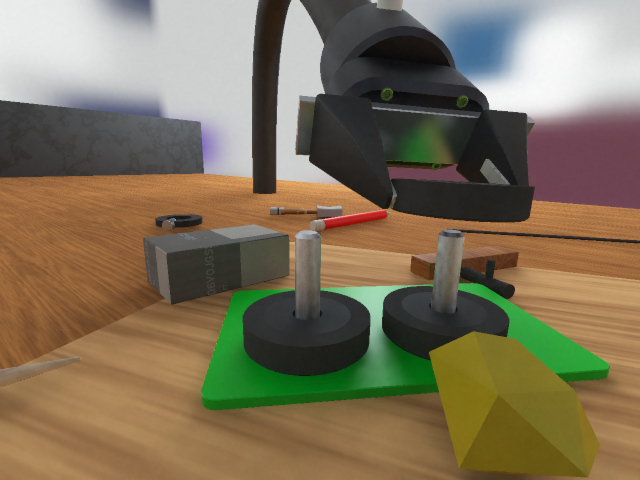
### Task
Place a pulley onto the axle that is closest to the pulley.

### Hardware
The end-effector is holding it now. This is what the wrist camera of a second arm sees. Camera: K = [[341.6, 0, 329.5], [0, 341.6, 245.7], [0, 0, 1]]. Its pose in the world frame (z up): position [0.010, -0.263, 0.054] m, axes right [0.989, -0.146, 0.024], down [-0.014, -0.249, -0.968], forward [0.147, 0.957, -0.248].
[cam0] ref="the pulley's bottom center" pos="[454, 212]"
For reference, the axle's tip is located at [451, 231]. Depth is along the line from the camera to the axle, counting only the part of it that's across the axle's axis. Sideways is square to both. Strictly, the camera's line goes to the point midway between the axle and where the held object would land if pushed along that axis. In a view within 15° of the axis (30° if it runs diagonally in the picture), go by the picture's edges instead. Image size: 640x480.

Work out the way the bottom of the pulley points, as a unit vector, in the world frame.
[-0.03, -0.03, -1.00]
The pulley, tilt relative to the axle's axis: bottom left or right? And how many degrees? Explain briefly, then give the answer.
Bottom at [454, 212]
10 mm back along its center line: [458, 183]
If it were straight, that would be at [457, 183]
The difference has a component of 0.5 px right
At about 3.07 px/mm, that's 0.5 / 3.07 = 0.2 mm
Its back end leans asin(0.2 / 10) = 1° that way, so its bottom points left
Answer: Left, 1 degree
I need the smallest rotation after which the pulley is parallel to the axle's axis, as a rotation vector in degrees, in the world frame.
[2, -2, 0]
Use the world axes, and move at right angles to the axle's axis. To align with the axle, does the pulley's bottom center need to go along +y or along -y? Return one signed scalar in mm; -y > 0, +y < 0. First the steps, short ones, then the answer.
Move right ≈ -0.2 mm, along [0.88, -0.48, 0.00]
Move farther from the camera ≈ 2.7 mm, along [0.48, 0.88, 0.00]
y: -0.2 × -0.48 + 2.7 × 0.88 = 2.5 mm
Answer: -2.5
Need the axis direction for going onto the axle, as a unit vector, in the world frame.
[0.00, 0.00, -1.00]
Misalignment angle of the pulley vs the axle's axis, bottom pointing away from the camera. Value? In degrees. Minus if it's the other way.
-2
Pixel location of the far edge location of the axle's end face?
[452, 229]
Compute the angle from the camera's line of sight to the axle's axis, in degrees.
79 degrees
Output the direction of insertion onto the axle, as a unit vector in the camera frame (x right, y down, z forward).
[-0.02, 0.97, 0.25]
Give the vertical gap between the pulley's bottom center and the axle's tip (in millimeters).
7.3 mm
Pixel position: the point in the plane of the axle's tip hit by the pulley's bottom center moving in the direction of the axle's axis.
[452, 232]
